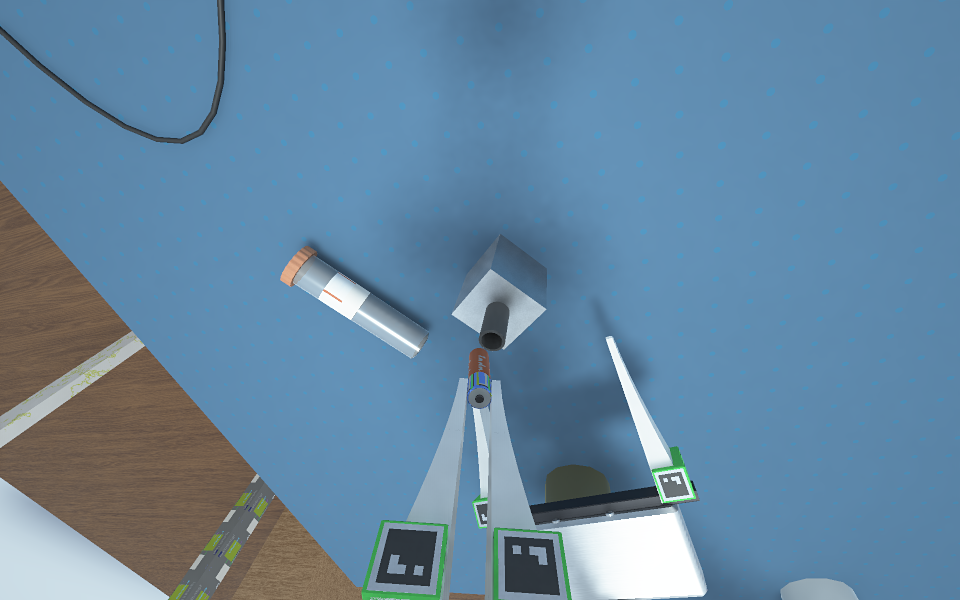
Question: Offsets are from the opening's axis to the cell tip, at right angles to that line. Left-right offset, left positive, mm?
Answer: 5 mm

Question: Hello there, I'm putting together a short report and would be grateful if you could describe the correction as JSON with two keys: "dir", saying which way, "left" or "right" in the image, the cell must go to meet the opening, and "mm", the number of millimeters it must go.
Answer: {"dir": "right", "mm": 5}

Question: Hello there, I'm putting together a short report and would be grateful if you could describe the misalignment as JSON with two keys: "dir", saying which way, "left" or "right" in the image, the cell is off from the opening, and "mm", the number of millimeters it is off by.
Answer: {"dir": "left", "mm": 5}

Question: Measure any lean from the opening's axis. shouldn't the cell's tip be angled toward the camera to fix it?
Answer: yes

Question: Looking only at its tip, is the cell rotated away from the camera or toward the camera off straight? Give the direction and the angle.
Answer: Away from the camera, 19.1°

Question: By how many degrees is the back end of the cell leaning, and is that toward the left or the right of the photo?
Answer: 5.9°, toward the right.

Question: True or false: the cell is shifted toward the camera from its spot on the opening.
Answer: False
